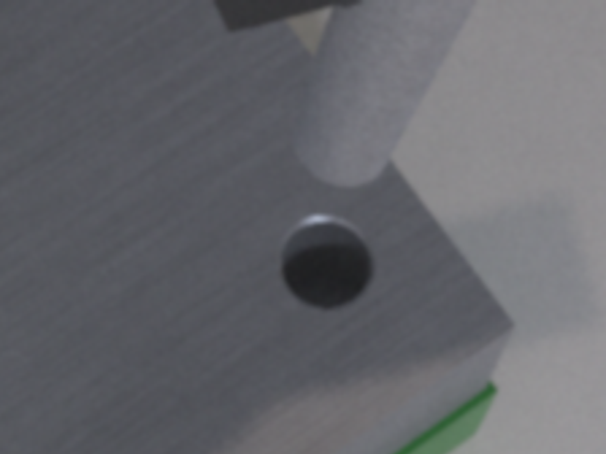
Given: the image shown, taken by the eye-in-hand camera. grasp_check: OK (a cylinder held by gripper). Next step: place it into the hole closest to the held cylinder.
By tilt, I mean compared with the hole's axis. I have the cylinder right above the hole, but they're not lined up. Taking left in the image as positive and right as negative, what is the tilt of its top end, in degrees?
-11°
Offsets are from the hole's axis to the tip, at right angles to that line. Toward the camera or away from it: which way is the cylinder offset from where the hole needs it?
Toward
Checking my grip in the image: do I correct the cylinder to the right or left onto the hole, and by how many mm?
Left, 1 mm
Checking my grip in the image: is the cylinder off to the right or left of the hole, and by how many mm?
Right, 1 mm
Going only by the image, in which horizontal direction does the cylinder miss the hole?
Rightward
